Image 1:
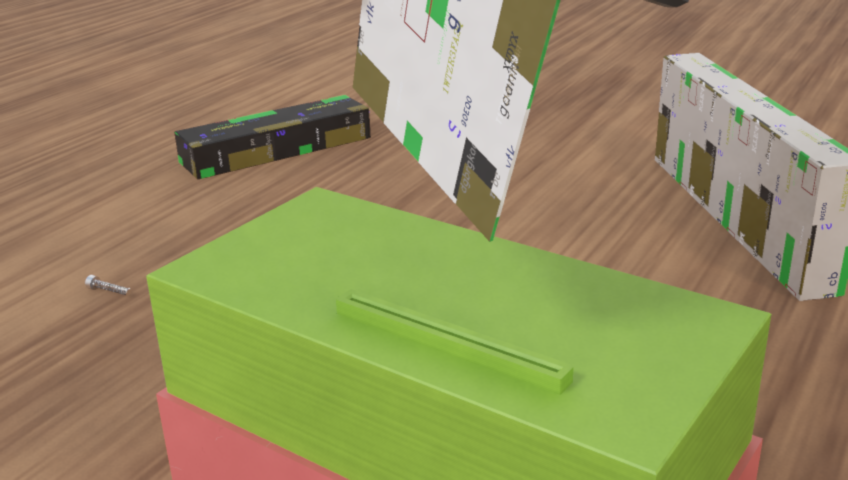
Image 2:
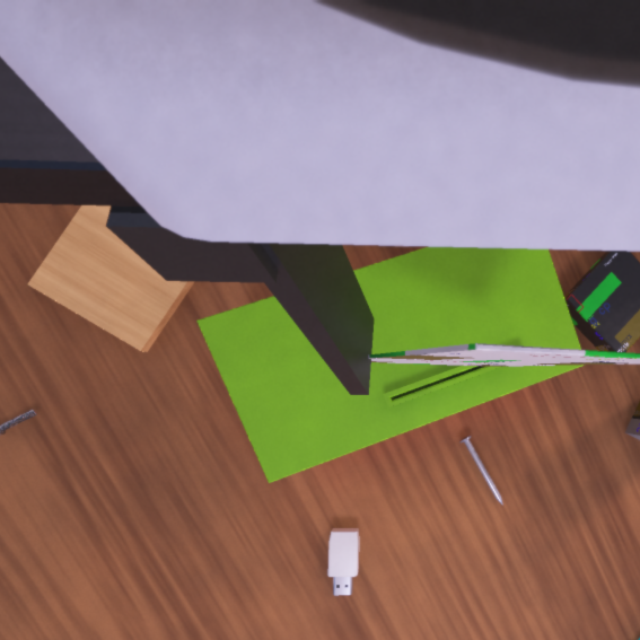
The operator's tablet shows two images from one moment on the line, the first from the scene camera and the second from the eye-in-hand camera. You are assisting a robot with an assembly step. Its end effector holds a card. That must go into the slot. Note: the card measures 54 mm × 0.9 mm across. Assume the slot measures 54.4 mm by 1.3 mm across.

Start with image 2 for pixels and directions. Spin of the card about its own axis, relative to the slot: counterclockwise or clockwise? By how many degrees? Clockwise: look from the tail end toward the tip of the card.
clockwise, 20°
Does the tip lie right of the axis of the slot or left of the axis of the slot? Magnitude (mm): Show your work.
Tip at (423, 362), slot at (456, 375)
Gap along the axis ≈ 35.2 mm
Pushed straight in, it lands at (422, 368)
Its miss has a component of 33.8 px left
Scale that way ≈ 2.53 px/mm
Offset = 33.8 / 2.53 = 13.4 mm
Final answer: left, 13.4 mm
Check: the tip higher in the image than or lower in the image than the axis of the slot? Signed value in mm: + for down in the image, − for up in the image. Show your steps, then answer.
Tip at (423, 362), slot at (456, 375)
Gap along the axis ≈ 35.2 mm
Pushed straight in, it lands at (422, 368)
Its miss has a component of 6.9 px up in the image
Scale that way ≈ 2.53 px/mm
Offset = 6.9 / 2.53 = 2.7 mm
Final answer: -2.7
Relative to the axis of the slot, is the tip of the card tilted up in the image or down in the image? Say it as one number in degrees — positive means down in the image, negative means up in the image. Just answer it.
-2
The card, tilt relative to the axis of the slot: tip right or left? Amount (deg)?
left, 21°
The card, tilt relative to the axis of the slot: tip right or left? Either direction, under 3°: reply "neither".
left
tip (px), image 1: (417, 159)
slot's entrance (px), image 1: (447, 330)
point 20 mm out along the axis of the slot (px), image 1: (445, 248)
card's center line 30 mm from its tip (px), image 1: (439, 41)
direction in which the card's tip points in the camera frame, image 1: [-0.15, 0.69, 0.70]
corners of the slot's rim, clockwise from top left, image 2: (393, 396), (515, 352), (516, 355), (394, 399)
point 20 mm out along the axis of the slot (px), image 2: (460, 373)
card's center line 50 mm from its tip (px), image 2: (505, 359)
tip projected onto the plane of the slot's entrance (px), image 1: (422, 301)
